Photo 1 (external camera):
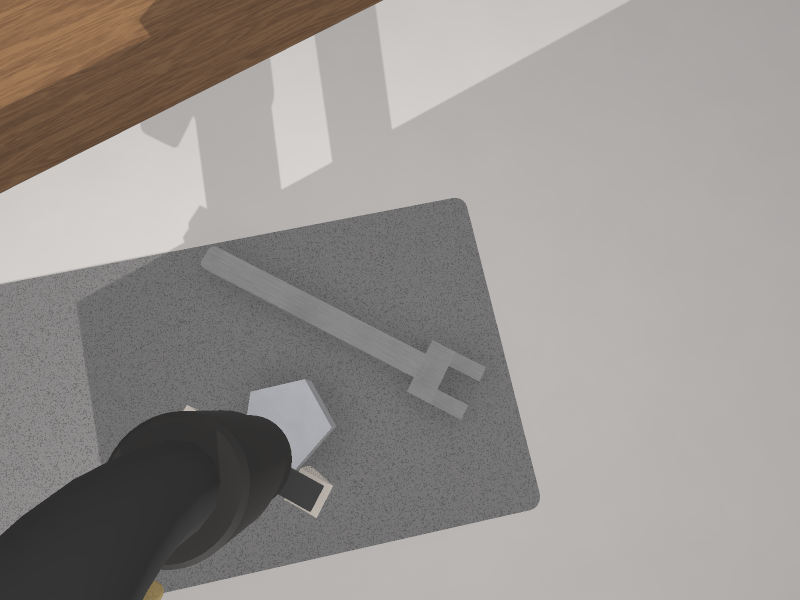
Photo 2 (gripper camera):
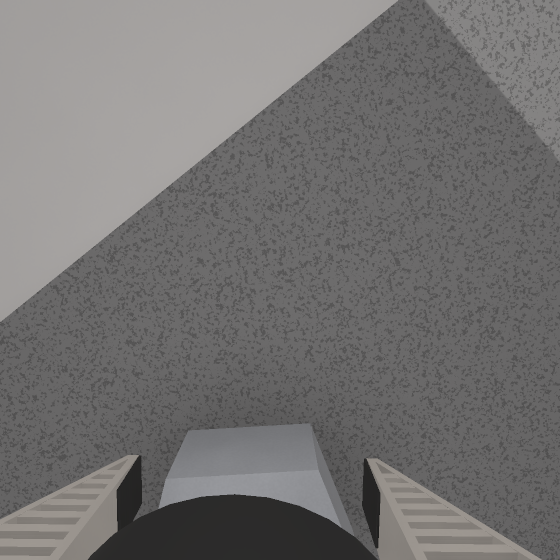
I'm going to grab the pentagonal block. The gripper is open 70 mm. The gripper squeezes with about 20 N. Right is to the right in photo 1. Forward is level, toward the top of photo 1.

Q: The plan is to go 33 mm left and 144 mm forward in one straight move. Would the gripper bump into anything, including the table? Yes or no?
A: Yes
